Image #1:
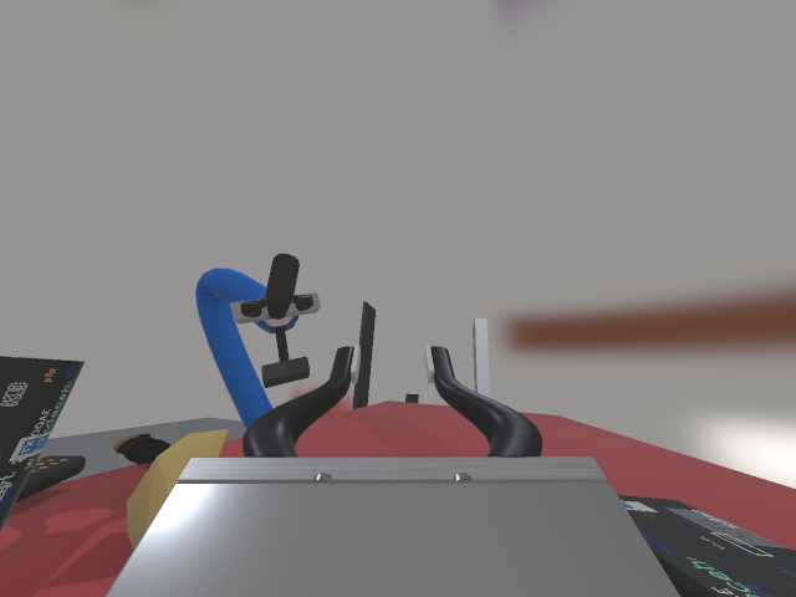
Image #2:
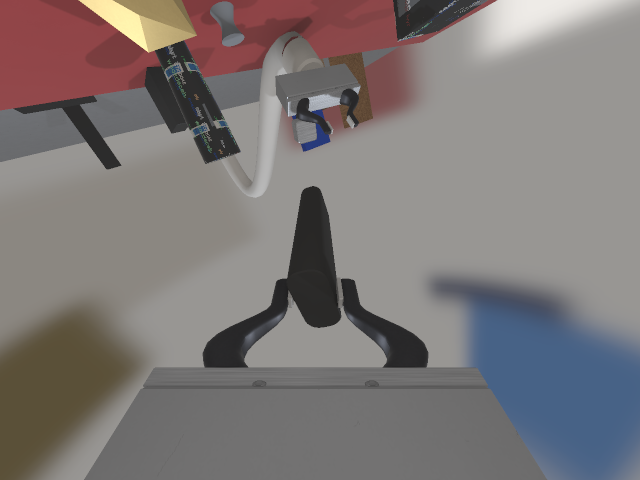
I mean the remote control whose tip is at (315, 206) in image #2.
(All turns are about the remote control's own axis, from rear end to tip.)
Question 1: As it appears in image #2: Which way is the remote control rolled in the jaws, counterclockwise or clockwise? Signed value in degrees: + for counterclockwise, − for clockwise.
18
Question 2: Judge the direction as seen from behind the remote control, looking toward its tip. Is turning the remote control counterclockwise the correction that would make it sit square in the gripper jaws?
No
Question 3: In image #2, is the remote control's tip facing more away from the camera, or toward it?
Away
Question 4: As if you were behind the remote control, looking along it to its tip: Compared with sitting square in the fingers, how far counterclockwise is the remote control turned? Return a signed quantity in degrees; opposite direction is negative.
18
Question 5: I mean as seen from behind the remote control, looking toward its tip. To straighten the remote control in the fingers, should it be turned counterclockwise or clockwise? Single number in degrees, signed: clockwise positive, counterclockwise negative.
18
